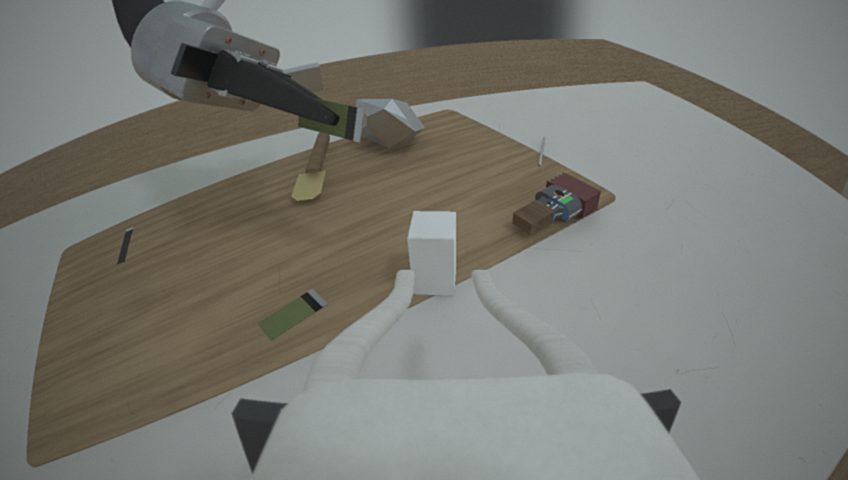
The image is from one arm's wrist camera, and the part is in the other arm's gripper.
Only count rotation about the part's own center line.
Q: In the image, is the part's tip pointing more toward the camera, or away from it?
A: toward
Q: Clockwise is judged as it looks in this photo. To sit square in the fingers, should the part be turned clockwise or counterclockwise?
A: clockwise
